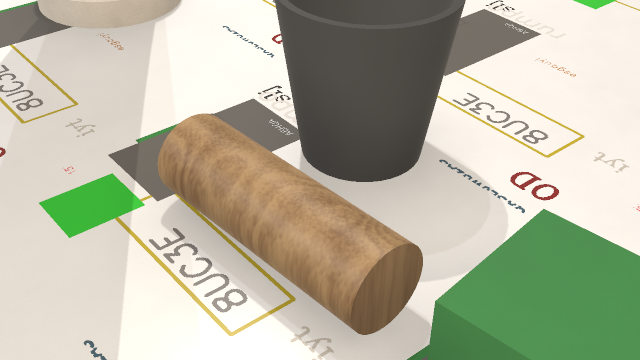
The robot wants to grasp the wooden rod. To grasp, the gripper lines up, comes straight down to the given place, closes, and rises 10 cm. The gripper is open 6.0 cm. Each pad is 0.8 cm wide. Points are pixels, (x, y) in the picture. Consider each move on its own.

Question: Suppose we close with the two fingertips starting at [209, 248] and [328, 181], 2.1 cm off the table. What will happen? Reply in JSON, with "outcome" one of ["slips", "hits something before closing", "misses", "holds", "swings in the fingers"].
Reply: {"outcome": "holds"}

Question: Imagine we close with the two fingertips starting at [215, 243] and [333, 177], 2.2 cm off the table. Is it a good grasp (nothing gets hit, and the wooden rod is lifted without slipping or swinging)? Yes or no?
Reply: Yes

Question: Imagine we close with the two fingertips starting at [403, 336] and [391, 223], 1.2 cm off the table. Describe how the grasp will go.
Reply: It slips out as the fingers close.

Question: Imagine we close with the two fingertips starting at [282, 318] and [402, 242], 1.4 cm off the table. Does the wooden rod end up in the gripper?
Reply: Yes

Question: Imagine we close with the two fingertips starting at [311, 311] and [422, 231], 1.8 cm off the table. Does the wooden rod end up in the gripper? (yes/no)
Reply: yes

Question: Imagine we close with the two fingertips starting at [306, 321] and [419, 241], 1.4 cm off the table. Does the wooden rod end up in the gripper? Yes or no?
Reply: Yes

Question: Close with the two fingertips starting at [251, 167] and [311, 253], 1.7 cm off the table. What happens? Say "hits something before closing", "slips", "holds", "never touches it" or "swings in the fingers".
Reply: hits something before closing

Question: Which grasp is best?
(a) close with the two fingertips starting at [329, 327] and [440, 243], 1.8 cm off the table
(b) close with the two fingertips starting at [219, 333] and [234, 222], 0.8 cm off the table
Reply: (a)
